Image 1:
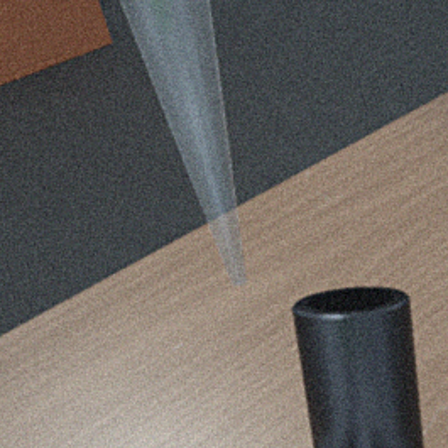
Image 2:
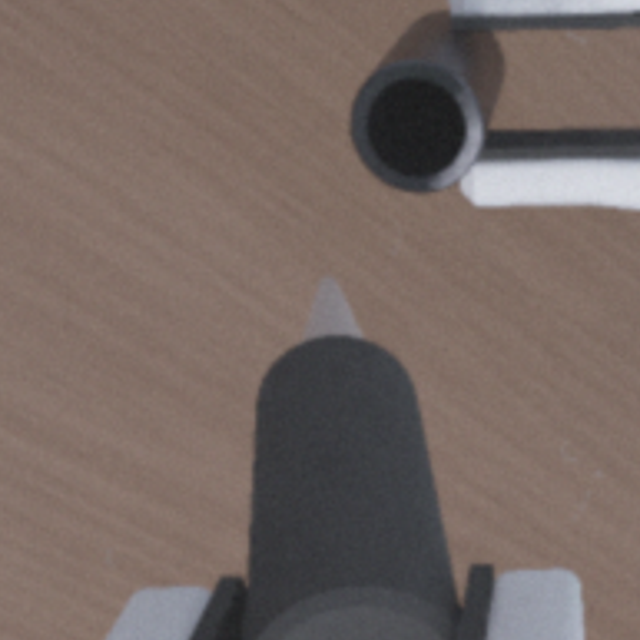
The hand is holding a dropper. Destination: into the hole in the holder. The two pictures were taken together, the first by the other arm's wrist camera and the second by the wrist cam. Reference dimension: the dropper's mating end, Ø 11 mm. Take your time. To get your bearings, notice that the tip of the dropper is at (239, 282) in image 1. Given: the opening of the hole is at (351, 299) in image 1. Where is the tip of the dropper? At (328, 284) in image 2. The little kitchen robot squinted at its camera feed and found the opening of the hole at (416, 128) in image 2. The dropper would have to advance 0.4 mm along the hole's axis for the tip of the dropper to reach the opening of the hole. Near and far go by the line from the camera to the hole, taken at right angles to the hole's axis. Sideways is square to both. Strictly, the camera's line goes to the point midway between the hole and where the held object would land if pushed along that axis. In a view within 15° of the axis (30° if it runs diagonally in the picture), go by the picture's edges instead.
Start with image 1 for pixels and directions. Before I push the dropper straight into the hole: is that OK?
Not yet. Swing the dropper's tail end 3° right and 10° farther from the camera, pivoting on its tip. Move the dropper 15.5 mm right and 17.4 mm closer to the camera. Then guide it straight in.
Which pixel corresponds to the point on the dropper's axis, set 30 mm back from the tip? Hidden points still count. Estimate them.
(185, 77)
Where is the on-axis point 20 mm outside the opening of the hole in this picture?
(332, 150)
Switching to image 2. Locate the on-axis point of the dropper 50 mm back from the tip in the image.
(340, 441)
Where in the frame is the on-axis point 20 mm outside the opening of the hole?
(395, 166)
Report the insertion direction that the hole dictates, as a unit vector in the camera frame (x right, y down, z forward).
[-0.03, -0.40, 0.91]
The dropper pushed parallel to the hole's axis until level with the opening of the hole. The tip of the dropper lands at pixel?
(328, 283)
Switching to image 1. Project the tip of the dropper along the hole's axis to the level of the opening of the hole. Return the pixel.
(239, 285)
